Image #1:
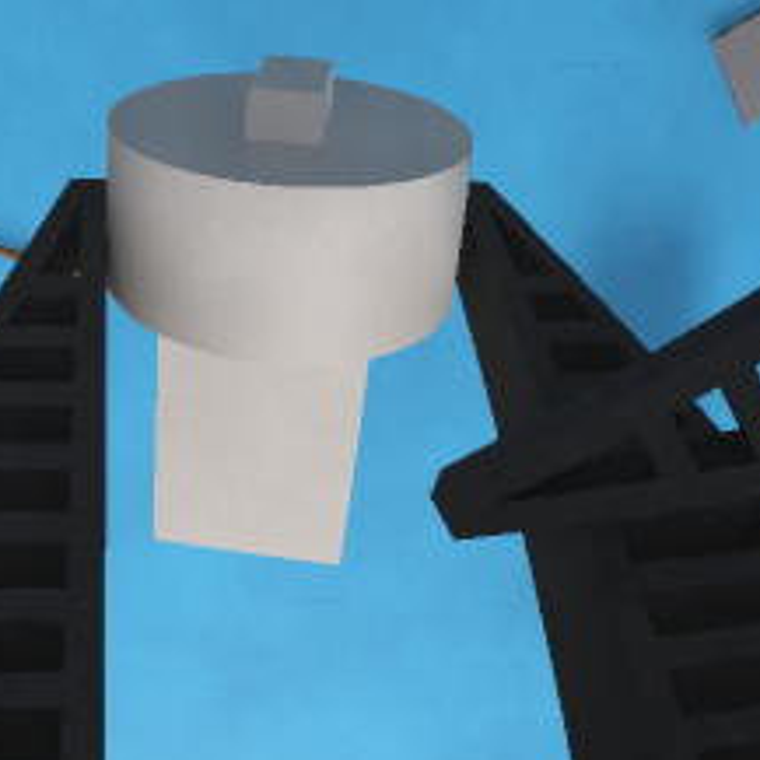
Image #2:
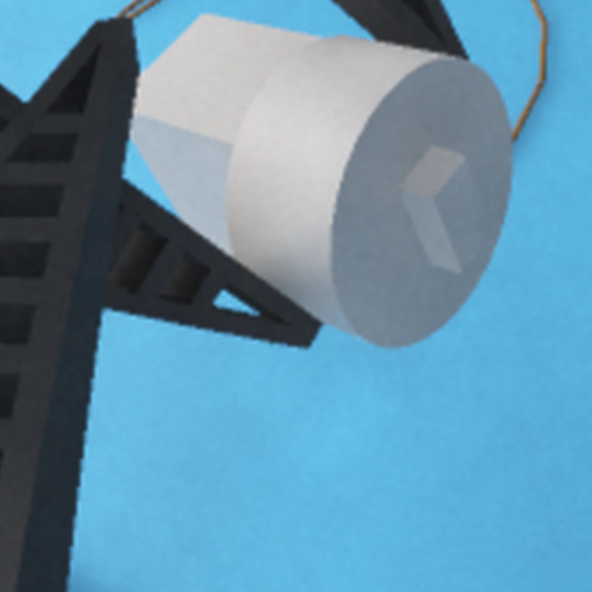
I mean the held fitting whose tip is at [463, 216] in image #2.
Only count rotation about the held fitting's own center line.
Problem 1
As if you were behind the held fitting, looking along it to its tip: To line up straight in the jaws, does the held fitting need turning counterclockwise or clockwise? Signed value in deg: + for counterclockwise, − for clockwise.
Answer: -14
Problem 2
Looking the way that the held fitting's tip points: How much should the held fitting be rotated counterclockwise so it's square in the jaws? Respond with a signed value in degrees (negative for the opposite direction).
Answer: -14
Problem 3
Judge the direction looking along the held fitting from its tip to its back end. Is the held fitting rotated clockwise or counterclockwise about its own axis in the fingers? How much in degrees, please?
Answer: Clockwise, 14°
